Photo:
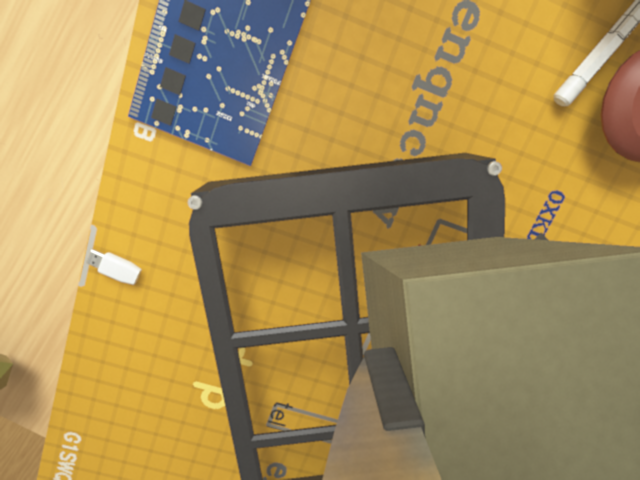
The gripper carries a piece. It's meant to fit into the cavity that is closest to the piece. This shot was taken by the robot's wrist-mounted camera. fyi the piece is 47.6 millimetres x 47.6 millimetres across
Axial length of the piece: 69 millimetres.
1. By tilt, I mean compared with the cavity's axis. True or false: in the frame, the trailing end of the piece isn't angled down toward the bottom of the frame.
True
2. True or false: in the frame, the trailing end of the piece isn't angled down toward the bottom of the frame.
True
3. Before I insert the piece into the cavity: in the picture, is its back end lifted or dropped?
Lifted
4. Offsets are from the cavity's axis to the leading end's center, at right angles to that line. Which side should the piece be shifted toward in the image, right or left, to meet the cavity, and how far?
Right, 0.7 mm
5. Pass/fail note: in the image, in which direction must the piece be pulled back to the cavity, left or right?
Right
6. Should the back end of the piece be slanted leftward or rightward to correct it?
It should be slanted rightward.
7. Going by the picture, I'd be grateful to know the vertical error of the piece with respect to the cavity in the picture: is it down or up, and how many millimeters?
Down, 5.8 mm
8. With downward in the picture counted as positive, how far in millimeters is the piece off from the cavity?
+5.8 mm
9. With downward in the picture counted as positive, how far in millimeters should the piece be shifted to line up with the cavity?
-5.8 mm
